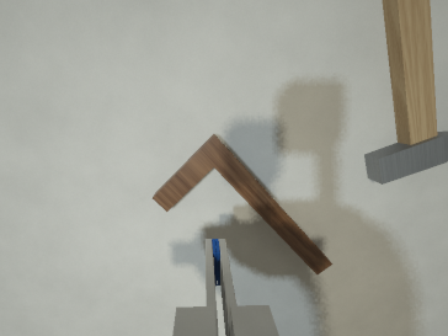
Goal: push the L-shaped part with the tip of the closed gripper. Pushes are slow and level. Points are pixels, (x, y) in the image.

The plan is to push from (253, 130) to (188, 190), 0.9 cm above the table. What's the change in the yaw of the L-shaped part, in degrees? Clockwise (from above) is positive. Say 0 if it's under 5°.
-31
